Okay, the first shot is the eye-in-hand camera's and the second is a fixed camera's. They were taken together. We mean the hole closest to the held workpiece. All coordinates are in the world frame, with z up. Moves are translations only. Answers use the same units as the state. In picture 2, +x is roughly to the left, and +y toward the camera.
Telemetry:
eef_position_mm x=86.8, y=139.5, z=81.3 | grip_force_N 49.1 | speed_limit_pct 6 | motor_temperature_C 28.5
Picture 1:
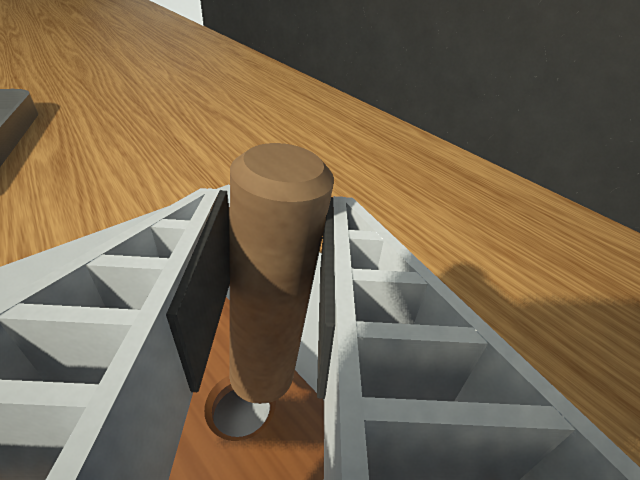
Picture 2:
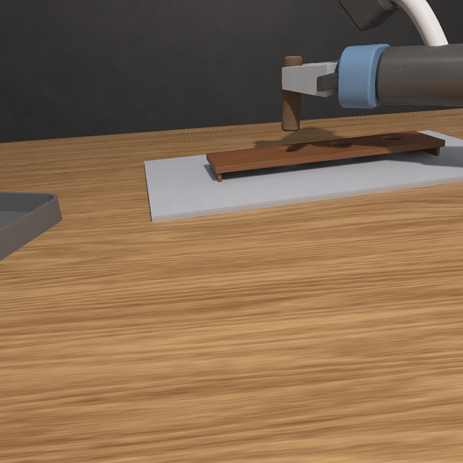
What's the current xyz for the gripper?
x=86.8, y=139.5, z=81.3
